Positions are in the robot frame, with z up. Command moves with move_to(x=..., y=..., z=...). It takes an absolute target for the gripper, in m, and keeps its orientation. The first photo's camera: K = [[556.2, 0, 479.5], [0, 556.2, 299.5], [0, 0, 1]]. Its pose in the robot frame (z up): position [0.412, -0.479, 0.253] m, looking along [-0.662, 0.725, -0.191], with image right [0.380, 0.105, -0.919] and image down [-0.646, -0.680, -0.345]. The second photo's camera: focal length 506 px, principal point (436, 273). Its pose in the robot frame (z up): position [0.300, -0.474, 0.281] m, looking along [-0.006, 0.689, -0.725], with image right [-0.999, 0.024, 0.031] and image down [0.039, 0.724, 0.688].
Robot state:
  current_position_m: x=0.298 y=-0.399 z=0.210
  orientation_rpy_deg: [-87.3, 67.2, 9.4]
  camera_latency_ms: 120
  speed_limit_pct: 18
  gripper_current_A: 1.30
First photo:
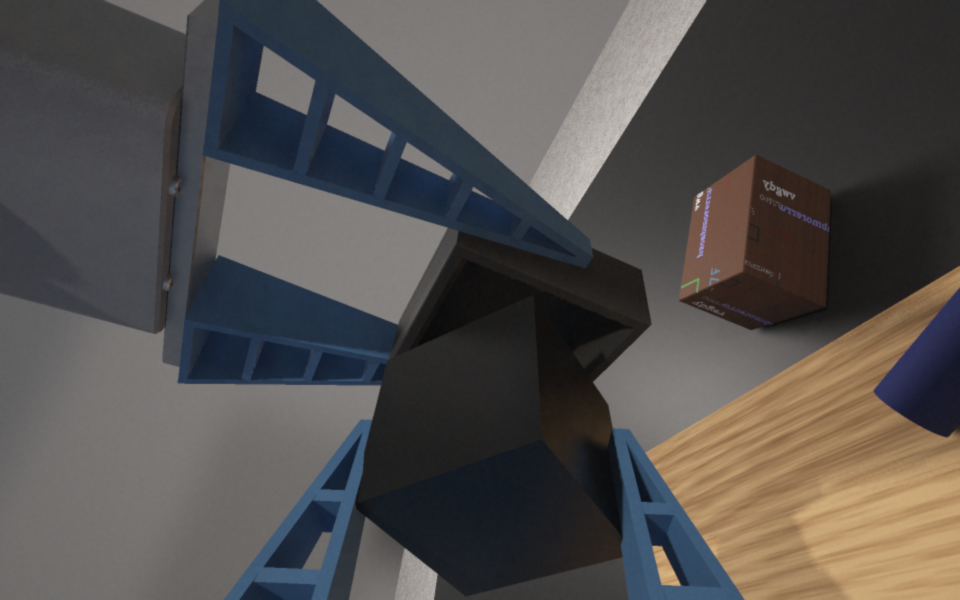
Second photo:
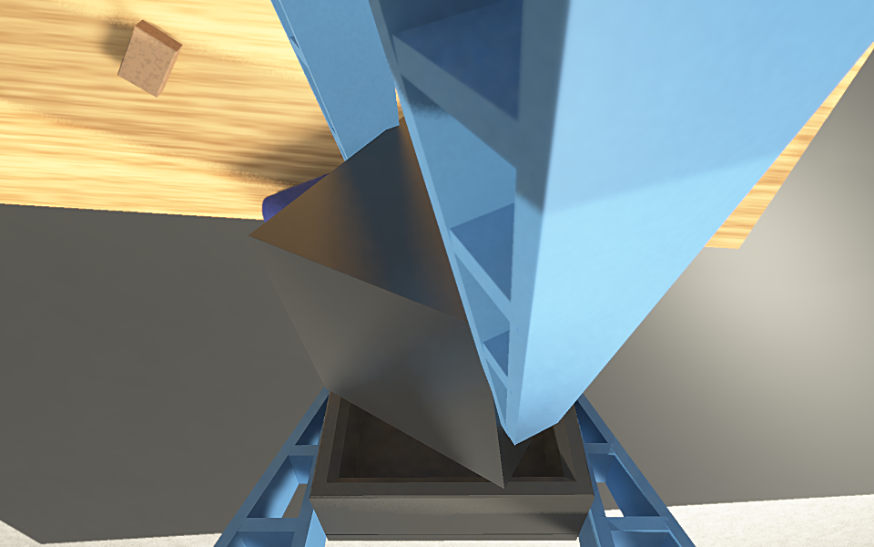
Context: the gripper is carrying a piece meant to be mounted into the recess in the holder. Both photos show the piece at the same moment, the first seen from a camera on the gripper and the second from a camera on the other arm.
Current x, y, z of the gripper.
x=0.298 y=-0.399 z=0.210
